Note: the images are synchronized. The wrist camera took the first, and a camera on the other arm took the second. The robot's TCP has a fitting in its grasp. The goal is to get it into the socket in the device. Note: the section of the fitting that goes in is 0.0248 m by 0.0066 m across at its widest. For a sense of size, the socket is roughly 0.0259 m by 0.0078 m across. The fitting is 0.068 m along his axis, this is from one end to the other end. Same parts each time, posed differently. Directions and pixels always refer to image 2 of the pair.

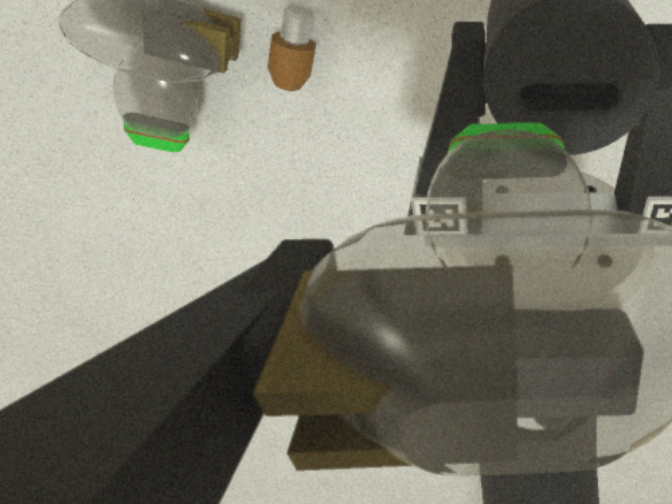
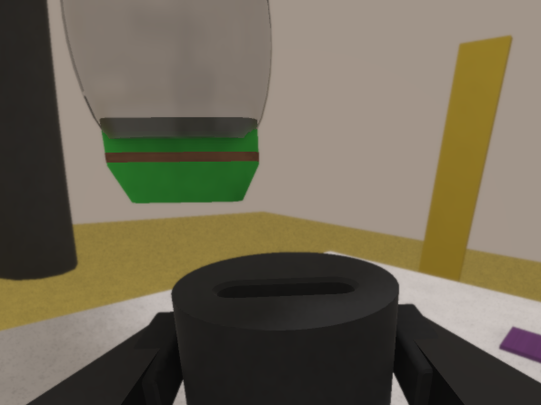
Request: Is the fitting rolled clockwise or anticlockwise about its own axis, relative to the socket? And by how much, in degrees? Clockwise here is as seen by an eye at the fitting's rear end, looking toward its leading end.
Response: anticlockwise, 0.3°

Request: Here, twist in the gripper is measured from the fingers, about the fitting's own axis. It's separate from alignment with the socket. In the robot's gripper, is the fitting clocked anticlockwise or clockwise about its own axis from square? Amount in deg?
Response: 0.0°

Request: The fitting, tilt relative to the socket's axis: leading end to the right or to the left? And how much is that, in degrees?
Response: left, 0.9°

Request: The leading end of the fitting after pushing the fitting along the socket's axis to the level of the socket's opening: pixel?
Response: (198, 289)

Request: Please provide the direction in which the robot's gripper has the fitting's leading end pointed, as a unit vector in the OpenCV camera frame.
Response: [0.01, 0.96, 0.29]

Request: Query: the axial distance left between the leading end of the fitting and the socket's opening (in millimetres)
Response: 16 mm

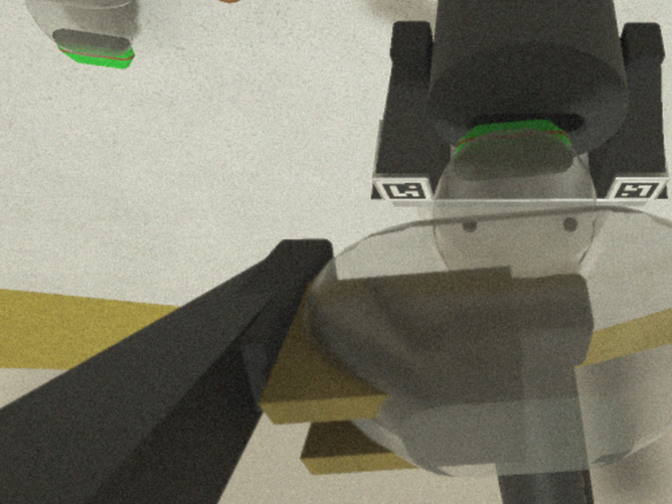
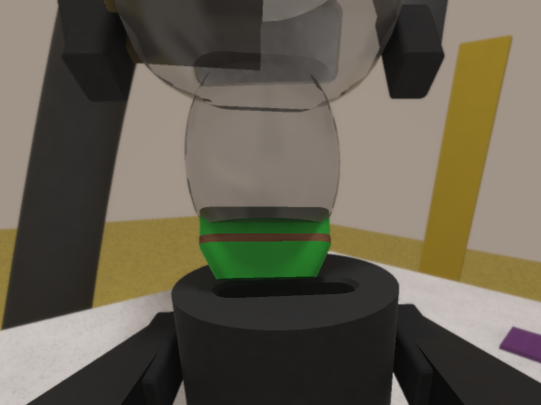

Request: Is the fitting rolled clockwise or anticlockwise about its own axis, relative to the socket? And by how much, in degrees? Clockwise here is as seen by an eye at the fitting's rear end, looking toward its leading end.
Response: anticlockwise, 5.3°

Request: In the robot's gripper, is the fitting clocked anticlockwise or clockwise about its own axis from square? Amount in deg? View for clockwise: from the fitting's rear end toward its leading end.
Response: anticlockwise, 5.3°

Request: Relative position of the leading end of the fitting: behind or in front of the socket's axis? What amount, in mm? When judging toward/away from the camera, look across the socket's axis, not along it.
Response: 0 mm

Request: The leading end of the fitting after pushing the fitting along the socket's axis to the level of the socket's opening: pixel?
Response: (267, 286)

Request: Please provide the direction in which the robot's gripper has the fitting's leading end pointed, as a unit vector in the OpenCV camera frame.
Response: [0.03, 0.99, -0.12]

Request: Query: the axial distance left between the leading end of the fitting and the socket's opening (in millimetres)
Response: 2 mm

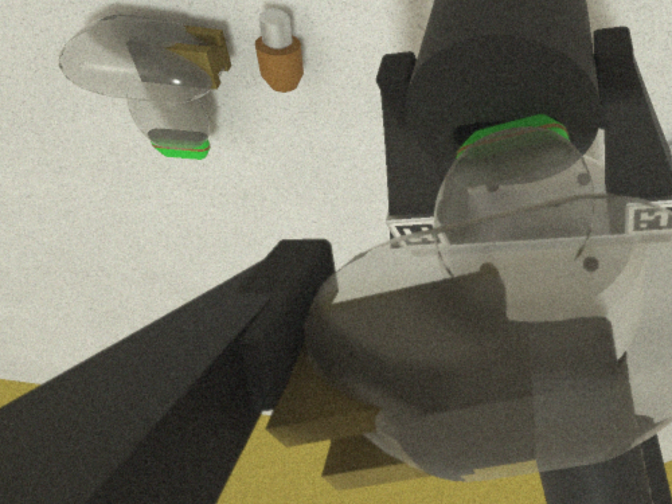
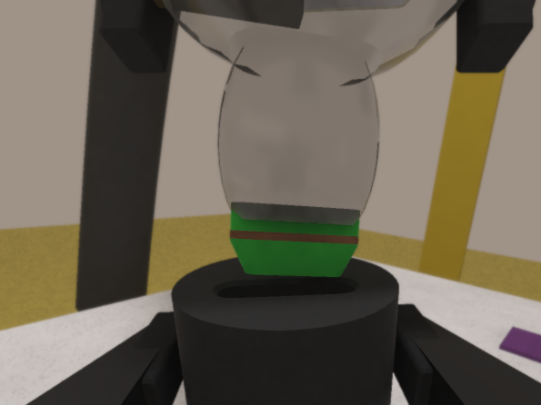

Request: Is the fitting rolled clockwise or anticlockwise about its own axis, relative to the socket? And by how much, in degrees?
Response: anticlockwise, 6.6°

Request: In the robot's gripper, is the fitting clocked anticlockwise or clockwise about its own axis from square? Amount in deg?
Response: anticlockwise, 16.1°

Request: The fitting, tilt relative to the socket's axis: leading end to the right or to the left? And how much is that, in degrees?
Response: left, 4.5°

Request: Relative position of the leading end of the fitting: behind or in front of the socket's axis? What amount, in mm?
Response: behind, 2 mm

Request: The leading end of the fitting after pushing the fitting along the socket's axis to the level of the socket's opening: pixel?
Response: (293, 281)

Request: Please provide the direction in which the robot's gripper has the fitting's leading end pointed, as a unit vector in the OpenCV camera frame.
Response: [-0.05, 0.99, 0.11]

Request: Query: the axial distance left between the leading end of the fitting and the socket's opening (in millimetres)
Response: 2 mm

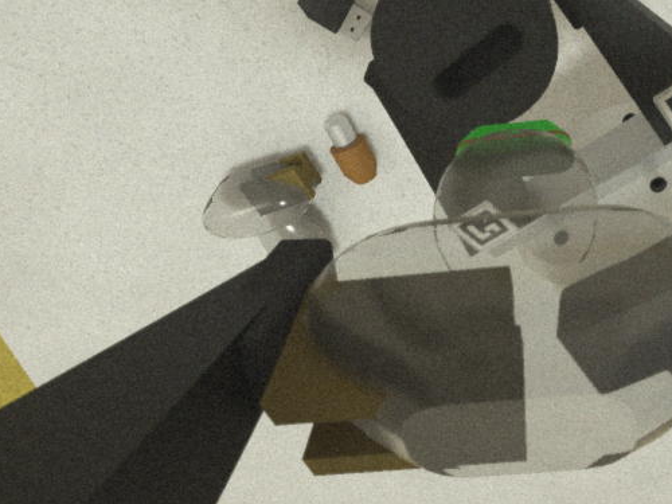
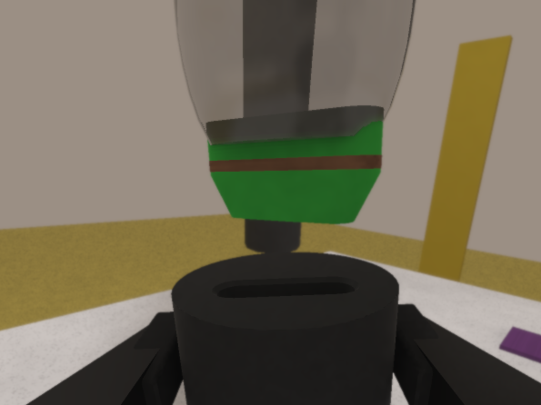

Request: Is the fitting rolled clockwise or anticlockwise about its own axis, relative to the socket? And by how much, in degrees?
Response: clockwise, 31.5°

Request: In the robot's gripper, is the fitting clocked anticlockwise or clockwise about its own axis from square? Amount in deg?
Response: anticlockwise, 6.3°

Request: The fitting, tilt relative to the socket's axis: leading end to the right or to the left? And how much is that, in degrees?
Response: 0.0°

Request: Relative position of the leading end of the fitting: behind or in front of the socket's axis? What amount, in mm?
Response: in front, 13 mm

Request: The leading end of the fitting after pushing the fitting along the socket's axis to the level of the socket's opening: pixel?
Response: (291, 315)

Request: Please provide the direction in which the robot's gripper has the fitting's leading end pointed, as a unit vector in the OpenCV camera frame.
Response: [0.02, 0.96, 0.29]

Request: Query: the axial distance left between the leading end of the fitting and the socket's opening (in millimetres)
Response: 15 mm

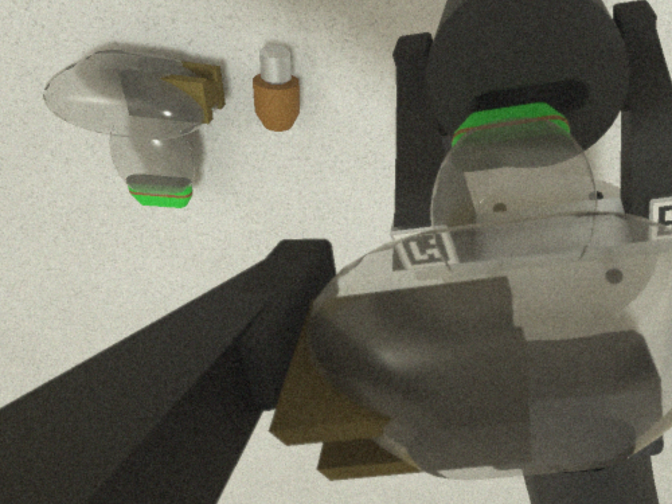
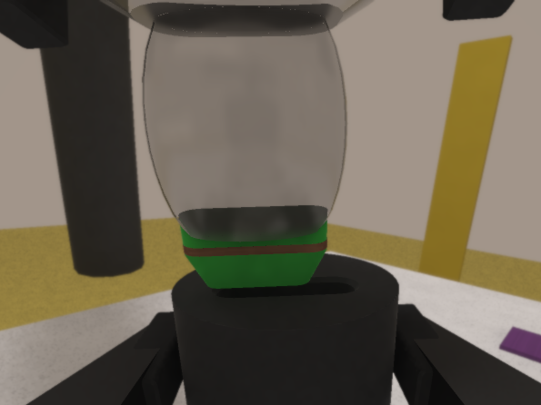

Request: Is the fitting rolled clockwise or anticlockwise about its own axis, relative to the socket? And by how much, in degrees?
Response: 0.0°

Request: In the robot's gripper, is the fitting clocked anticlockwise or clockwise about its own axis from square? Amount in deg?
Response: anticlockwise, 9.0°

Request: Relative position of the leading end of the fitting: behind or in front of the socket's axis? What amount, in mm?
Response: in front, 1 mm

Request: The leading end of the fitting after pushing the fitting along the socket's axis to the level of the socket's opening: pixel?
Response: (259, 290)

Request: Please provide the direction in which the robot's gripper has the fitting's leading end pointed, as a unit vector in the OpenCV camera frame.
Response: [0.02, 0.92, 0.40]

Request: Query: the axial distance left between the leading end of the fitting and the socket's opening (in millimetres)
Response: 2 mm
